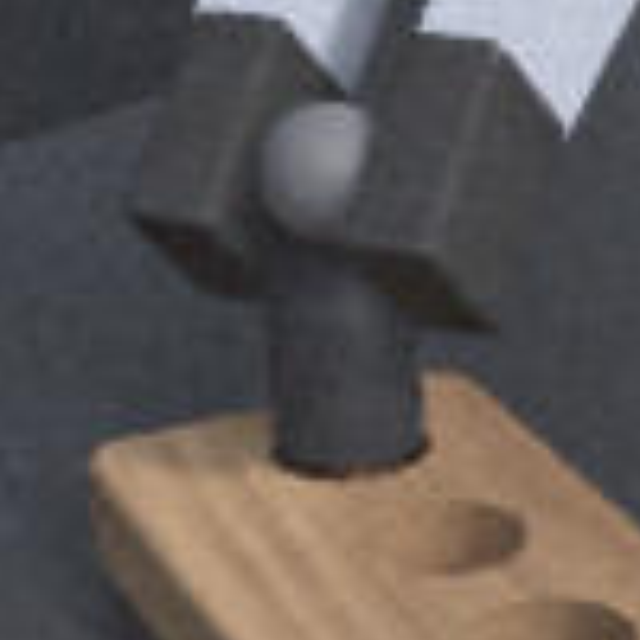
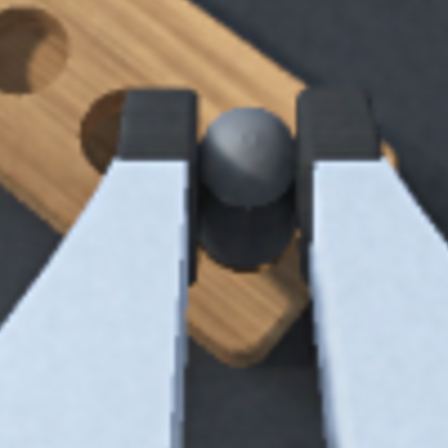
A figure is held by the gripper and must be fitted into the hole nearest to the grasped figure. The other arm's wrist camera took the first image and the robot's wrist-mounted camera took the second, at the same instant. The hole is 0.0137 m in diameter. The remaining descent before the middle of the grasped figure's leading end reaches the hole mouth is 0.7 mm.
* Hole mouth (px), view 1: (351, 447)
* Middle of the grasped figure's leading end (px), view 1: (350, 439)
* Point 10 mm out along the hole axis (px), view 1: (341, 338)
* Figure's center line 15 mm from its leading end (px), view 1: (336, 274)
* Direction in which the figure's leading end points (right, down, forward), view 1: [0.04, 0.98, 0.21]
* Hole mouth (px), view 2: (246, 223)
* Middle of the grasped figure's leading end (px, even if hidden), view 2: (246, 221)
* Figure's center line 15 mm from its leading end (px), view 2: (247, 183)
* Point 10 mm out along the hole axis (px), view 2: (247, 198)
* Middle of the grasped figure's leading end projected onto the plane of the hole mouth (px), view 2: (246, 223)
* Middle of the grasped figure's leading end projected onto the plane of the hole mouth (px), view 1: (351, 447)
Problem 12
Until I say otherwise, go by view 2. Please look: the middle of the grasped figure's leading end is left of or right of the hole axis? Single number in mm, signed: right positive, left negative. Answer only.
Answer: 0.0
